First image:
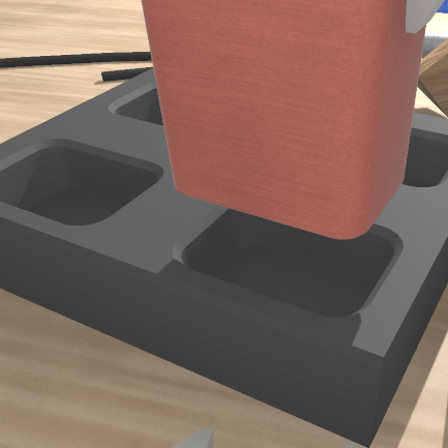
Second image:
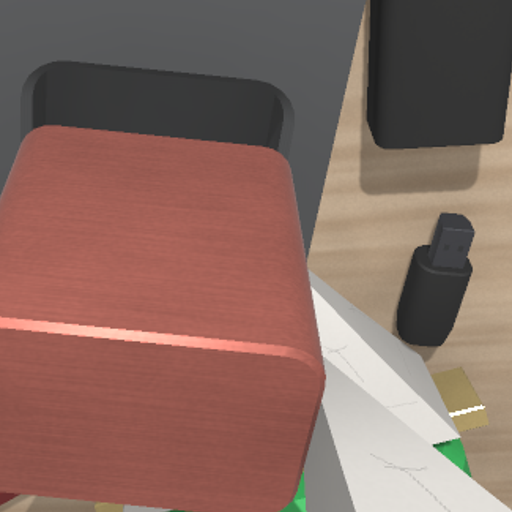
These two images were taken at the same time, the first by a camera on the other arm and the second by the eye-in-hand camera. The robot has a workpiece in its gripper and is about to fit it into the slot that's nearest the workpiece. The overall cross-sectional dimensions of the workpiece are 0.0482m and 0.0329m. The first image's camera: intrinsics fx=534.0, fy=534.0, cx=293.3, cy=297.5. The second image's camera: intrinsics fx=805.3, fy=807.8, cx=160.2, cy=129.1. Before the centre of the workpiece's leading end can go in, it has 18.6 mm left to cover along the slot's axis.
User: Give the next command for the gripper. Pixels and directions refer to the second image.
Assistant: It's lined up and straight, so push it straight in.
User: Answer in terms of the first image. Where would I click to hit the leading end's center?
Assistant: (289, 183)
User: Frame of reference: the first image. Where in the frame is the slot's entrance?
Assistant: (288, 245)
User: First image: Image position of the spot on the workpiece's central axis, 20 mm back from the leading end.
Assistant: (288, 98)
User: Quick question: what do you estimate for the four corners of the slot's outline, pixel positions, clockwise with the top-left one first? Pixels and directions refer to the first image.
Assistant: (168, 255), (241, 191), (403, 236), (351, 318)
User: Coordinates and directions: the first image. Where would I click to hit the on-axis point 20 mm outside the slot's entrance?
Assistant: (287, 176)
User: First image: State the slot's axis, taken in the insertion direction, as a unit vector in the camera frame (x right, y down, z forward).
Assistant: [0.01, 0.74, 0.67]
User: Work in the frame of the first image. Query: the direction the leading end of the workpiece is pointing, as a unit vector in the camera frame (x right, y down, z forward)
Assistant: [0.01, 0.74, 0.67]
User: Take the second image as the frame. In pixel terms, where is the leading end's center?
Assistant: (150, 210)
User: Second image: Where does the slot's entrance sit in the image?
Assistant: (153, 156)
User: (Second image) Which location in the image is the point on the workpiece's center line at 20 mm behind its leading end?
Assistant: (143, 282)
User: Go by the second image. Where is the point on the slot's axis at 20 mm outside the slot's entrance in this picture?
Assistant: (147, 214)
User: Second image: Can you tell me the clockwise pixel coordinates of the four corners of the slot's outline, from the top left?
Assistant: (31, 66), (290, 92), (263, 237), (29, 214)
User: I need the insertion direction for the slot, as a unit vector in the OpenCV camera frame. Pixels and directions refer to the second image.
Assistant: [0.05, -0.49, 0.87]
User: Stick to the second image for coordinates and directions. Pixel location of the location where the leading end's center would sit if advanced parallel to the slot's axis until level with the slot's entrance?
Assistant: (156, 157)
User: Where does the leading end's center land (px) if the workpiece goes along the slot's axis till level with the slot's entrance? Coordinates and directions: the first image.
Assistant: (290, 246)
